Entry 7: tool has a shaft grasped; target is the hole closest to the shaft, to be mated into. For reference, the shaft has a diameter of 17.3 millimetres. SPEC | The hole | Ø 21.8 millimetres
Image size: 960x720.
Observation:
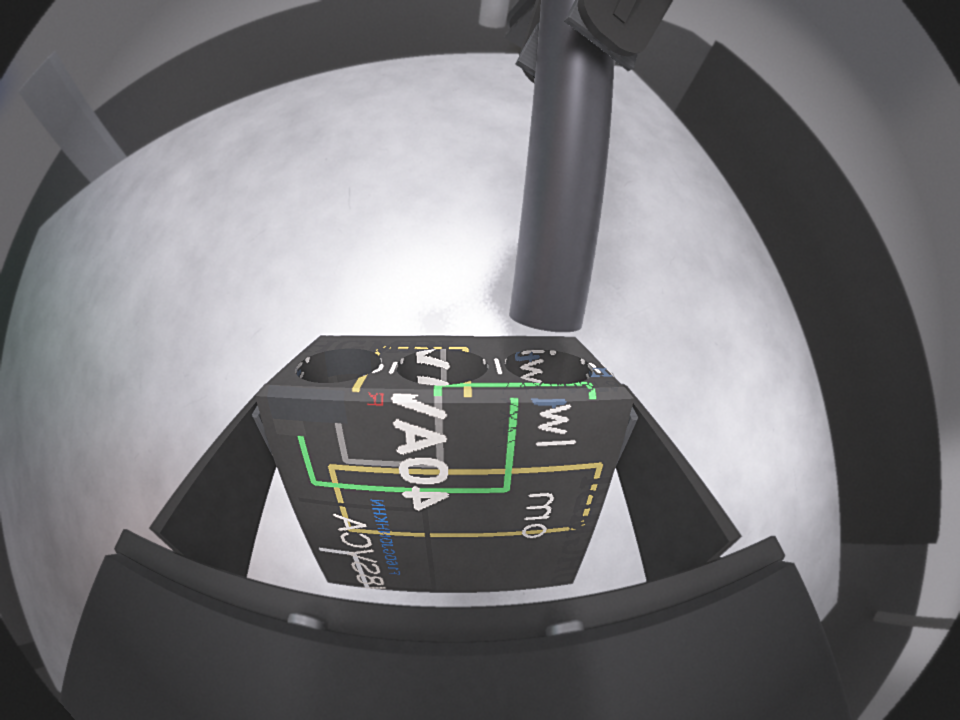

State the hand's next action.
Tilt the shaft's tail end 4° left, pivoting on its tip. Shift the shaft 0.0018 m right. Then push it straight in.

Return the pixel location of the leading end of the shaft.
(545, 319)

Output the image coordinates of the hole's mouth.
(549, 365)

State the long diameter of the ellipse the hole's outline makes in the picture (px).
89

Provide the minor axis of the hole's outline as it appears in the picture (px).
34

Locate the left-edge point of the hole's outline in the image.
(504, 360)

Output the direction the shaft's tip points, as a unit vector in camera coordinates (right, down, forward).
[-0.09, 0.92, 0.39]

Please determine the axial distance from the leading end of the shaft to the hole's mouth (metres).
0.0112

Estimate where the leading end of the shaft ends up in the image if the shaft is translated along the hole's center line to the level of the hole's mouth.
(541, 364)

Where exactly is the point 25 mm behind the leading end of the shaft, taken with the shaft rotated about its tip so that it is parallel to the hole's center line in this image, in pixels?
(552, 210)
